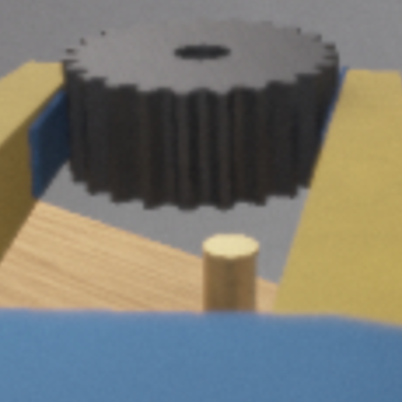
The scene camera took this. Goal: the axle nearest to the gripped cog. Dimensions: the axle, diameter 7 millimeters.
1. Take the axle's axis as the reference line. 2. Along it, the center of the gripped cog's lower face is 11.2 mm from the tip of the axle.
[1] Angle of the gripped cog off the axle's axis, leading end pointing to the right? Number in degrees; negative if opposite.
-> 2

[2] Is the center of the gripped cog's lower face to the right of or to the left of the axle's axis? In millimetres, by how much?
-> Left, 3.4 mm

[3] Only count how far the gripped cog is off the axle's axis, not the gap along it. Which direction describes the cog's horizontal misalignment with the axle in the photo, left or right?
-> Left

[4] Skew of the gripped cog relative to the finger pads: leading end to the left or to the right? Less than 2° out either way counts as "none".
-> none
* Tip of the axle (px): [230, 245]
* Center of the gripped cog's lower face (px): [205, 163]
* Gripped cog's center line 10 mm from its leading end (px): [203, 88]
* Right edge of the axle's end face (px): [257, 245]
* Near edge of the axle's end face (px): [230, 256]
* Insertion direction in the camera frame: [-0.08, 0.94, 0.33]
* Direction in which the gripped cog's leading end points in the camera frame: [-0.03, 0.94, 0.33]
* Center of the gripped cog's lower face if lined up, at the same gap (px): [232, 164]
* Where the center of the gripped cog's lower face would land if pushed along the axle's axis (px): [204, 244]
